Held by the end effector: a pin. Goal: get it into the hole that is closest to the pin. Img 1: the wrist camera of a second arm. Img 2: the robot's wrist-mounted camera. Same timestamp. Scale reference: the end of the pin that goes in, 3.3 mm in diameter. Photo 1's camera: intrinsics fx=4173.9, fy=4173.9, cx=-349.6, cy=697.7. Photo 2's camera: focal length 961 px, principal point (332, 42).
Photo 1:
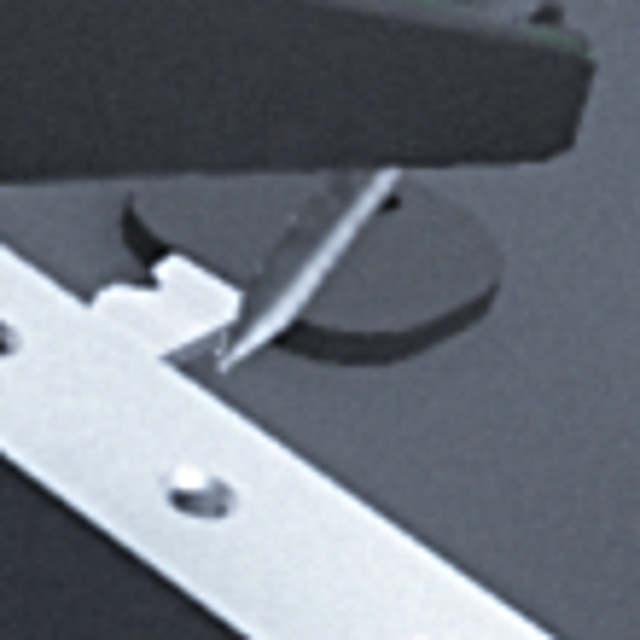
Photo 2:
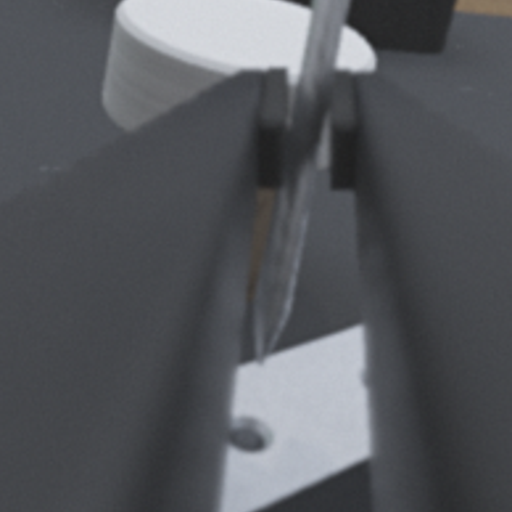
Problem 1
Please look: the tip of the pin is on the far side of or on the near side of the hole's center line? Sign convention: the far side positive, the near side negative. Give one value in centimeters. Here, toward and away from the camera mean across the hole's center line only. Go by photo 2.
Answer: -0.1
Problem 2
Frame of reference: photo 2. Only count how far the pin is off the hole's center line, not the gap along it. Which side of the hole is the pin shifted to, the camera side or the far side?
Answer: The camera side, 1 mm.
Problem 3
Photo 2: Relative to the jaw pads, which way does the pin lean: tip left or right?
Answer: left
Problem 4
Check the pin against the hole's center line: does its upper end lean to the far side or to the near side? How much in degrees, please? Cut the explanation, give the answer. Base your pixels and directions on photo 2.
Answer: far side, 20 deg
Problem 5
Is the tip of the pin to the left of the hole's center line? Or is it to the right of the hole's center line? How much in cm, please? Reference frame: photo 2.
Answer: 0.0 cm
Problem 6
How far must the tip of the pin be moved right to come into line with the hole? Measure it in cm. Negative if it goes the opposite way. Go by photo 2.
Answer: 0.0
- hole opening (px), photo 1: (198, 494)
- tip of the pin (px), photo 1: (217, 366)
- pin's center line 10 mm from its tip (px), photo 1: (319, 236)
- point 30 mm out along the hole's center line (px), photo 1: (338, 47)
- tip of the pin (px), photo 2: (260, 364)
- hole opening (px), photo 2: (248, 434)
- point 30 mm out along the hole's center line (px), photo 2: (315, 150)
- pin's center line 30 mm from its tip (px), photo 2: (322, 44)
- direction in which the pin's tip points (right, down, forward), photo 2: [-0.19, 0.98, -0.06]
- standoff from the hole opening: 0.9 cm
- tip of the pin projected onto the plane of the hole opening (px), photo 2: (242, 440)
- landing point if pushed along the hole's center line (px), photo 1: (180, 487)
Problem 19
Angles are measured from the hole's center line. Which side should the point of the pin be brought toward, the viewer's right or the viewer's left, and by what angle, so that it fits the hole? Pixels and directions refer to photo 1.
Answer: The viewer's right, 19°
